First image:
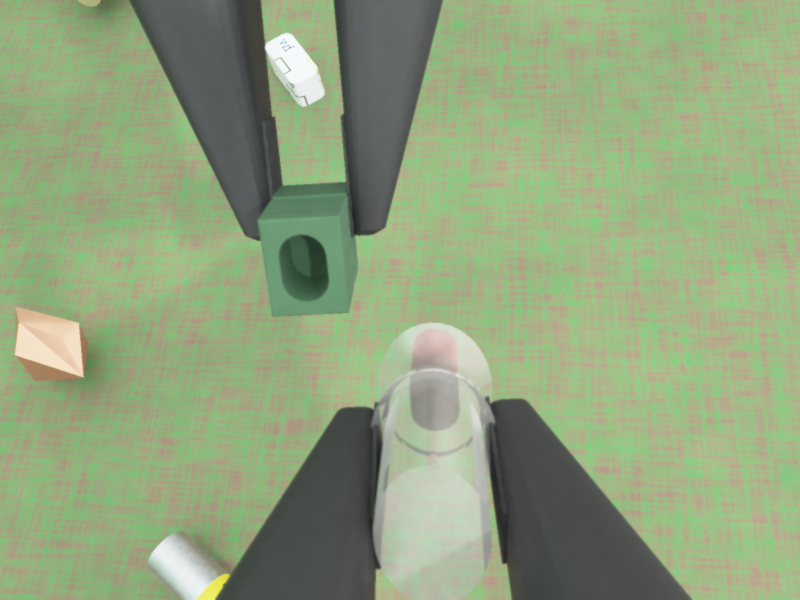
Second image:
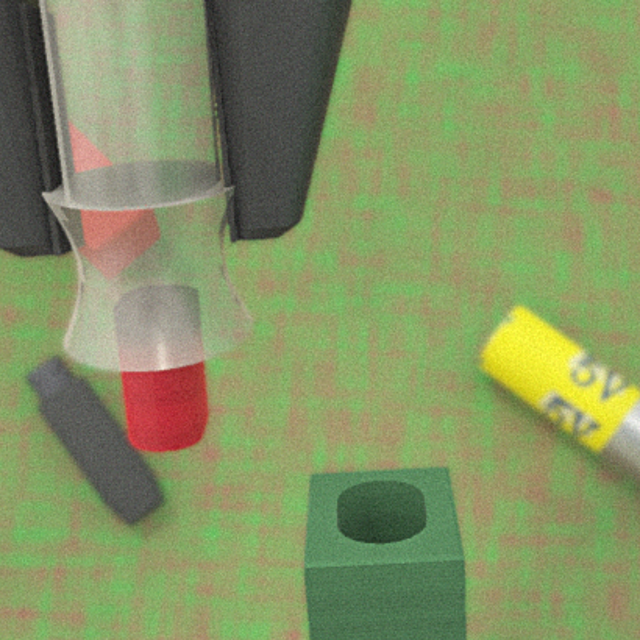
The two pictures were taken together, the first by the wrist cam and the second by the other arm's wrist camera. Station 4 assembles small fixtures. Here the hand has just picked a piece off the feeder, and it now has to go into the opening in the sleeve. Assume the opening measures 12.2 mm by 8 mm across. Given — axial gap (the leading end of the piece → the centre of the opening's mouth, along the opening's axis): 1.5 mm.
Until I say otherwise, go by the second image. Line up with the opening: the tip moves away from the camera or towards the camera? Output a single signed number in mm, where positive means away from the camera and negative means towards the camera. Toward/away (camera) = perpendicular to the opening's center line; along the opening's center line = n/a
-19.4

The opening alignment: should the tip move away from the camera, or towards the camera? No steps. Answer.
Towards

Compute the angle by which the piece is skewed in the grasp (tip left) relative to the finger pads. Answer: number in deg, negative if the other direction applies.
2.5

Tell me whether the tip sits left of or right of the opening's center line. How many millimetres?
Left, 19.4 mm

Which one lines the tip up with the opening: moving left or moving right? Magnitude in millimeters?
Right, 19.4 mm

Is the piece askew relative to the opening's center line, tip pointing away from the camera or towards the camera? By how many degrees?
Towards, 1.0°

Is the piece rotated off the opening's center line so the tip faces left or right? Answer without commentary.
Left

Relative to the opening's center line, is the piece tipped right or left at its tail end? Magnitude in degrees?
Right, 1.7°
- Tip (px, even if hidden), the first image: (435, 356)
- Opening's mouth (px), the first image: (304, 268)
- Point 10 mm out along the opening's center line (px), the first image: (294, 292)
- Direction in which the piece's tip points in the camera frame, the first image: [0.05, -0.42, 0.90]
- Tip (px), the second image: (170, 430)
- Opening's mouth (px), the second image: (381, 510)
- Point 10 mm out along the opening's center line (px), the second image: (375, 408)
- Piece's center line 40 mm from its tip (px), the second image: (127, 16)
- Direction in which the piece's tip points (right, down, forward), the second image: [0.03, 0.91, 0.42]
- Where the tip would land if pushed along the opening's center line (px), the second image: (172, 443)
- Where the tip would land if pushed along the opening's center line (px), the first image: (435, 352)
